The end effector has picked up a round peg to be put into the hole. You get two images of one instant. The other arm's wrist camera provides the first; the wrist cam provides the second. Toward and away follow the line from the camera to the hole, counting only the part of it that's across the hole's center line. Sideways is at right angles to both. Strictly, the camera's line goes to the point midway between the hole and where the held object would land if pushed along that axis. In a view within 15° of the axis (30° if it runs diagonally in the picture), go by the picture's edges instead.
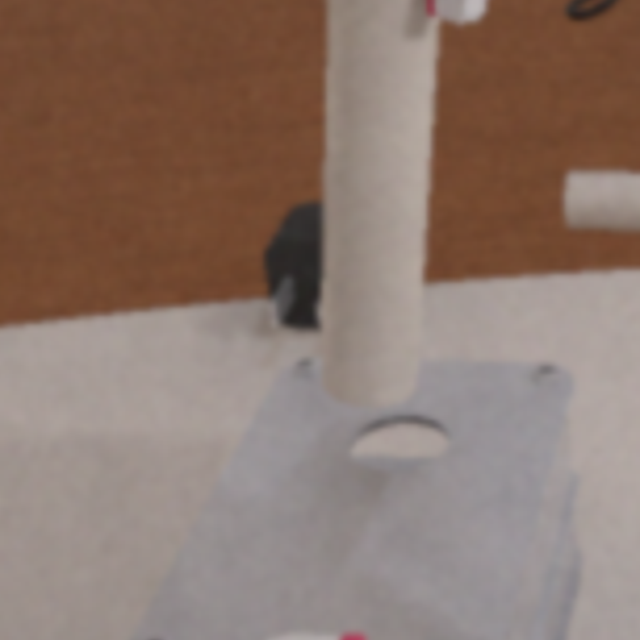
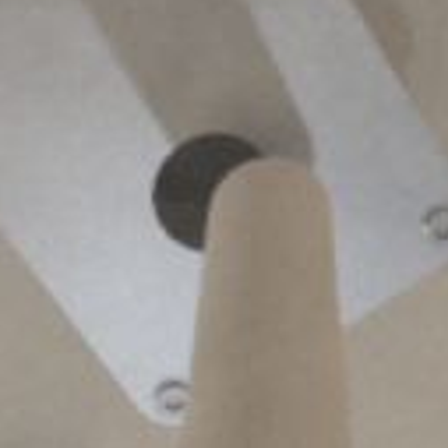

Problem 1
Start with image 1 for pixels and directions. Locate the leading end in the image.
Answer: (369,381)
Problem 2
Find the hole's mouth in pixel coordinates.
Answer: (399,442)
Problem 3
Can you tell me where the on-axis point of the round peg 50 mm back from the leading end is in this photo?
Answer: (378,131)
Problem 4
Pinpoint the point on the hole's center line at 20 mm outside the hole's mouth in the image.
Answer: (386,348)
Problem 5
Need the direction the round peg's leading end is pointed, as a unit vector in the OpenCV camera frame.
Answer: [-0.07, 0.73, 0.68]
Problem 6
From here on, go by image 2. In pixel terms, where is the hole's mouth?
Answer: (213,194)
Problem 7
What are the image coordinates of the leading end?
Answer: (269,216)
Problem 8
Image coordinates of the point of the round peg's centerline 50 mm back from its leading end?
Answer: (266,378)
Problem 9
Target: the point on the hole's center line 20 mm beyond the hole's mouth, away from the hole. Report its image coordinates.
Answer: (227,234)
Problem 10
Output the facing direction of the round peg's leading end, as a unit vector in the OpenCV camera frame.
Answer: [0.15, -0.52, 0.84]
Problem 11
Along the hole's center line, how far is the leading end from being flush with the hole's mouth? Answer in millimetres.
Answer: 10.3 mm
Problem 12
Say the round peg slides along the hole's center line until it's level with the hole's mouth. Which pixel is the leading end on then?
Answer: (260,196)
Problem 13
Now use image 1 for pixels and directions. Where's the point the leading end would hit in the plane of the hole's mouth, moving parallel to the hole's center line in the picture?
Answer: (375,428)
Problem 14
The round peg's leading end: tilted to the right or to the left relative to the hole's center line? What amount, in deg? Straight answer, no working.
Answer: left, 8 degrees
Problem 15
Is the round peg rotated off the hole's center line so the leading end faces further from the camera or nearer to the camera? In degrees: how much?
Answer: further, 4 degrees
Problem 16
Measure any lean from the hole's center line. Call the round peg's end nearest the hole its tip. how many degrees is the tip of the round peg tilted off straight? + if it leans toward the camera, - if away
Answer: -4°
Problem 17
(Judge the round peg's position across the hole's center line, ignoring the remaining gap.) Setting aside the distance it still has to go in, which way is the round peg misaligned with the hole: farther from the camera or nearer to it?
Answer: Farther
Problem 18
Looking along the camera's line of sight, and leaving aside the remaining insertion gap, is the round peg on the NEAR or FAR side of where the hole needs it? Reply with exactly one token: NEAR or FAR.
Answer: FAR
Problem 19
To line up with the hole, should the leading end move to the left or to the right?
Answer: right
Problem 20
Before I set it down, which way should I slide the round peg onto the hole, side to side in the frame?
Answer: Right
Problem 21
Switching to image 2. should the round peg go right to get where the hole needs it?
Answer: no
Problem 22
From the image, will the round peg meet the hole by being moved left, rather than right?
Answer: Yes
